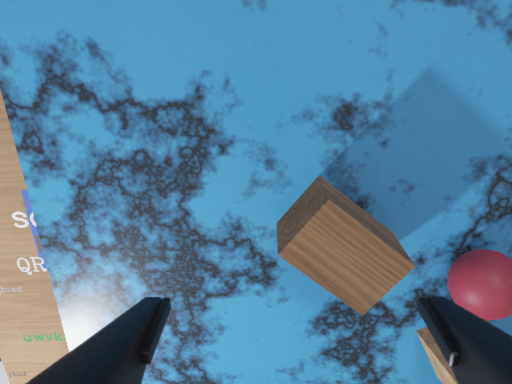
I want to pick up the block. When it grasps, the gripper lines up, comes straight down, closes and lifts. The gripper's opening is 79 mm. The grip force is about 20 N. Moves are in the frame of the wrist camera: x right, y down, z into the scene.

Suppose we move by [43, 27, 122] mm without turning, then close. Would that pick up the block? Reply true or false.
false

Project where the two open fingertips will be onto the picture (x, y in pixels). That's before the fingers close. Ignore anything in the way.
[280, 290] and [406, 290]

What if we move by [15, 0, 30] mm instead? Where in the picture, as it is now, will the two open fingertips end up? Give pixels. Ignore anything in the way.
[224, 281] and [424, 281]

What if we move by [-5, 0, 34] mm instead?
[177, 279] and [370, 278]

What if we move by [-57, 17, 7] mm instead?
[9, 347] and [238, 348]

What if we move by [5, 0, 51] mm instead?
[205, 271] and [381, 270]
